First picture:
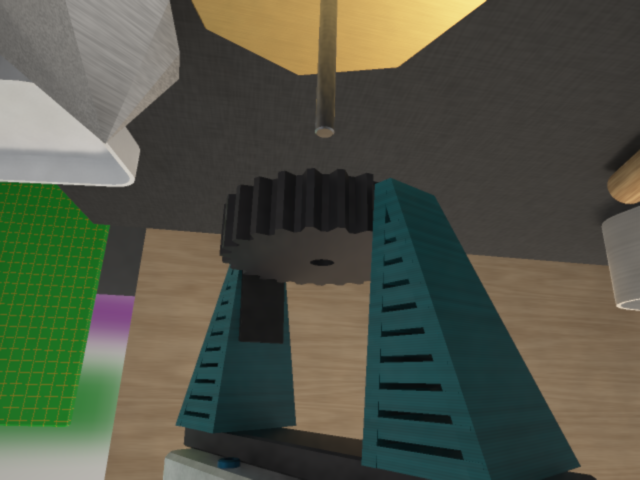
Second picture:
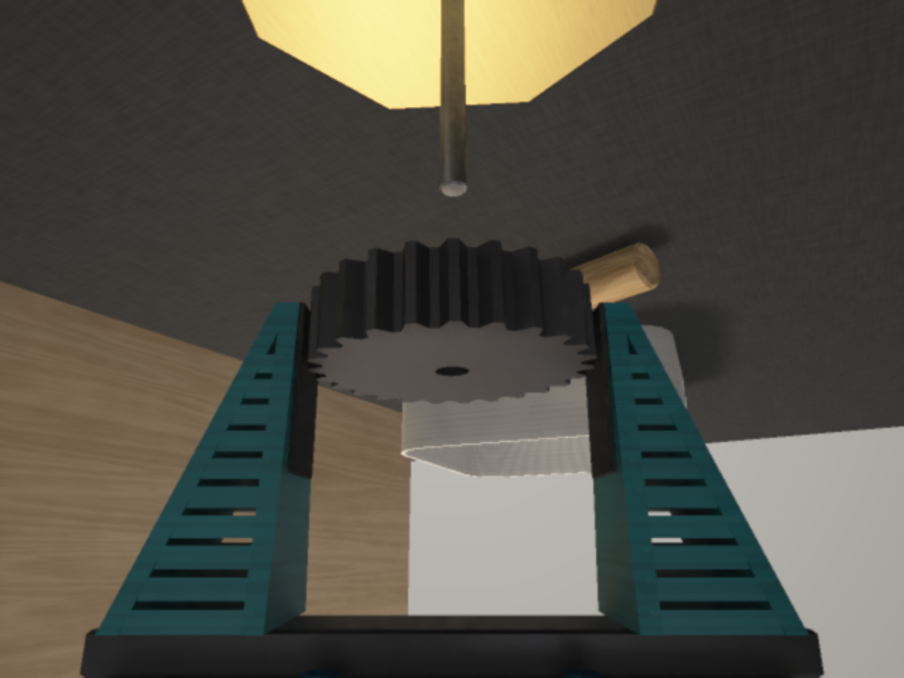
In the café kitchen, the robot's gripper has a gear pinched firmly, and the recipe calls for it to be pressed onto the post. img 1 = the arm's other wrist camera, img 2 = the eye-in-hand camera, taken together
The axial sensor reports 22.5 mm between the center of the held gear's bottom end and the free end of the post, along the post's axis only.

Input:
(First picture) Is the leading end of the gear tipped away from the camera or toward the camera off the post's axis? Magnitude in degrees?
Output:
0°
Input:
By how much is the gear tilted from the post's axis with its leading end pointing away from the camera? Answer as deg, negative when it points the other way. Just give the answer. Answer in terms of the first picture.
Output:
0
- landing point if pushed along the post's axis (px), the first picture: [325, 135]
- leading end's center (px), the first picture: [322, 214]
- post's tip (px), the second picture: [453, 190]
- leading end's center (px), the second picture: [450, 303]
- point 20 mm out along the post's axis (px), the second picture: [453, 288]
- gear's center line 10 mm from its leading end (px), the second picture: [451, 358]
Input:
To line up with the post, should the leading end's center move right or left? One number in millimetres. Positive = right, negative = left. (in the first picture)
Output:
-0.3
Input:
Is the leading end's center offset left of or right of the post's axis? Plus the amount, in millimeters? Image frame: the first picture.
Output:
right, 0.3 mm
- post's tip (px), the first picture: [324, 133]
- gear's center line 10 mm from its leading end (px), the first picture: [322, 253]
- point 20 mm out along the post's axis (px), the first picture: [322, 203]
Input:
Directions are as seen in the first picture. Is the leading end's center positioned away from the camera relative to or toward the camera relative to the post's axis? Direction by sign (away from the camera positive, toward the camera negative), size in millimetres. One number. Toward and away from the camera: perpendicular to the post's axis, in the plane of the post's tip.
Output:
0.9
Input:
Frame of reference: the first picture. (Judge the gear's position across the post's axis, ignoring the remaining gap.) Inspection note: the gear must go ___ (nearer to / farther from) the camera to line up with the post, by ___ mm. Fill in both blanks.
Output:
Nearer to, 0.9 mm
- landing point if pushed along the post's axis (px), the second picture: [450, 192]
